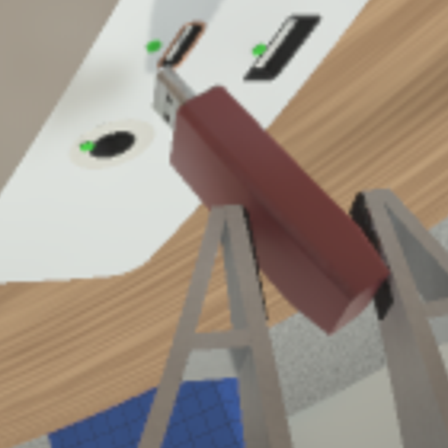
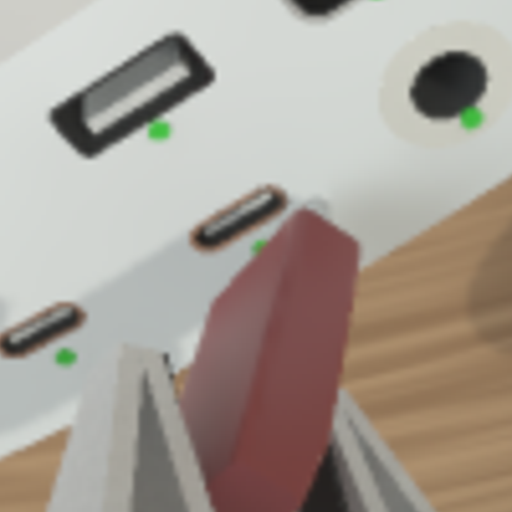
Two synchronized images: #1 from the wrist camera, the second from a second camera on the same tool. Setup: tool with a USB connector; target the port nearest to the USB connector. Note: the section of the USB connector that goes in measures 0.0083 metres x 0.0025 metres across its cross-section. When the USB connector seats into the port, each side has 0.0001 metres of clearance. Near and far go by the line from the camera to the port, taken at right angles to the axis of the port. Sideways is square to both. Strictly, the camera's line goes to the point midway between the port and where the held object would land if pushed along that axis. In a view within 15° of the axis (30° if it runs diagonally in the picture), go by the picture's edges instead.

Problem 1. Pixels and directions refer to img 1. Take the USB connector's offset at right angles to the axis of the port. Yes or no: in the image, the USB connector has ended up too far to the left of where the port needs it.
Yes

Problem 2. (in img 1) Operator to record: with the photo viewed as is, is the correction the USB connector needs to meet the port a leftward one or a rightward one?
Rightward

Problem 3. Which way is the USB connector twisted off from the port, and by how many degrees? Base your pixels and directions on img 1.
Counterclockwise, 22°

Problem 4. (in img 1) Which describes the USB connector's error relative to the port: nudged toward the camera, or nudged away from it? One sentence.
It's nudged away from the camera.

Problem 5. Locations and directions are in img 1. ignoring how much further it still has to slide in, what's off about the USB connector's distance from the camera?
it's too far

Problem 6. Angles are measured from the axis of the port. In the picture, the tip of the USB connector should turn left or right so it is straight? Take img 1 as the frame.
right
